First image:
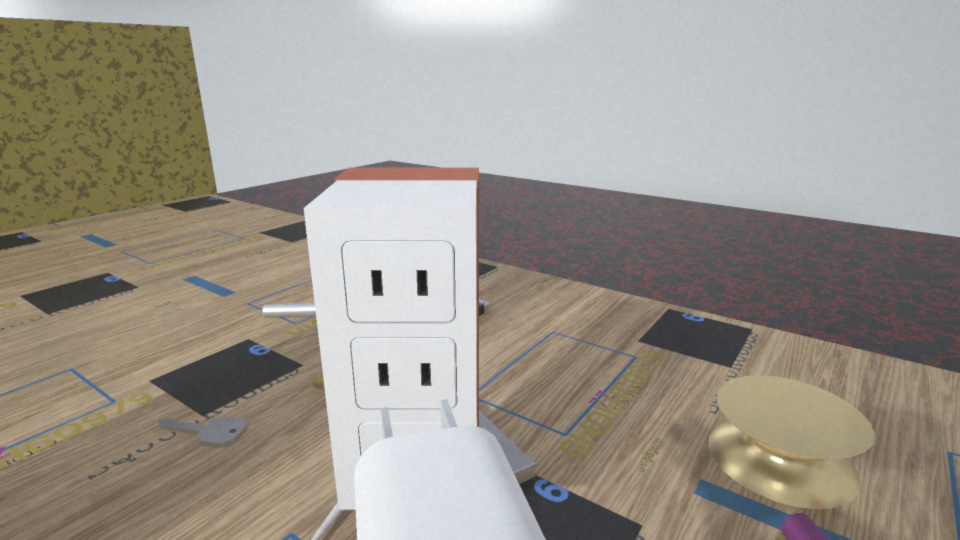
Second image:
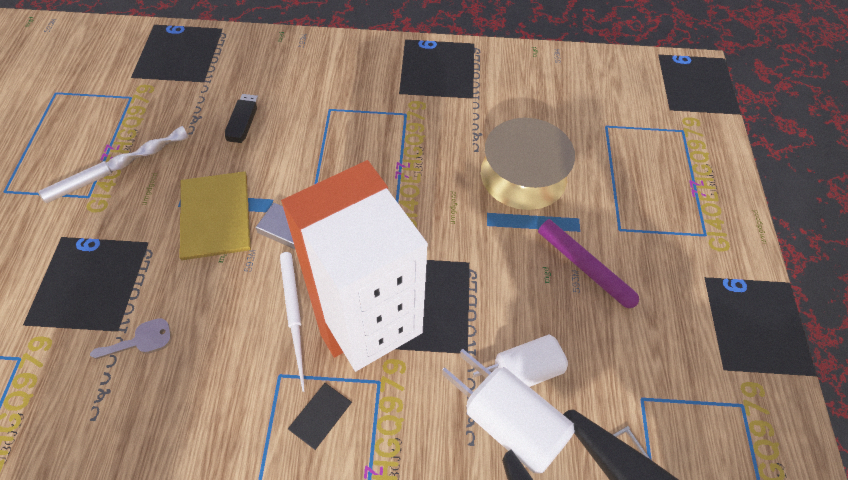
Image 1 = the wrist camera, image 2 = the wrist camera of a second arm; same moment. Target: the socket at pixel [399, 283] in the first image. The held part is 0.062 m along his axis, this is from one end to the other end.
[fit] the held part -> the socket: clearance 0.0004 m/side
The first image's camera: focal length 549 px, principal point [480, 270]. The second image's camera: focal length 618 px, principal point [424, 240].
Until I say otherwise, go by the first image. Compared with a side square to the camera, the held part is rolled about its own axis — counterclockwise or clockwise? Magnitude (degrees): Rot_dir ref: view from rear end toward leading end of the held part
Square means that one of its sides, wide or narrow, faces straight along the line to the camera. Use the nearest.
clockwise, 10°
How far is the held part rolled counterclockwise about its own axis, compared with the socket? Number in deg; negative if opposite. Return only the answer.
0
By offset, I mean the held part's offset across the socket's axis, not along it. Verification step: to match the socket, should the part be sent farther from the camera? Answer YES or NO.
NO
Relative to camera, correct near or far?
Near
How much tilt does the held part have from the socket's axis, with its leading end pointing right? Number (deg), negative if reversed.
-13
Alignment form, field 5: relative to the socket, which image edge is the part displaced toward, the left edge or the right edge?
Right edge
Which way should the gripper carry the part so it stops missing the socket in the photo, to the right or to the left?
It should carry it to the left.
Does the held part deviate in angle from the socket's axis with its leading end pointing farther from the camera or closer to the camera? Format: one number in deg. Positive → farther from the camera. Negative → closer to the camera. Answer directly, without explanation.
7
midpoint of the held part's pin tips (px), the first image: [414, 415]
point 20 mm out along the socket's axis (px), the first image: [388, 313]
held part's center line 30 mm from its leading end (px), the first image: [439, 512]
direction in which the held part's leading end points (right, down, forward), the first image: [-0.25, -0.29, 0.93]
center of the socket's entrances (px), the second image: [388, 286]
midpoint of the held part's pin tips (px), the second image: [452, 361]
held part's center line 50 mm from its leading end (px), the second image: [536, 433]
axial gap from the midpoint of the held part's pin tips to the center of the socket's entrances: 44 mm
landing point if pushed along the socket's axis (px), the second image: [403, 290]
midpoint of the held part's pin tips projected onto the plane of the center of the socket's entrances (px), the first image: [431, 324]
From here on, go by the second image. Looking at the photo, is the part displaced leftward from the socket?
No
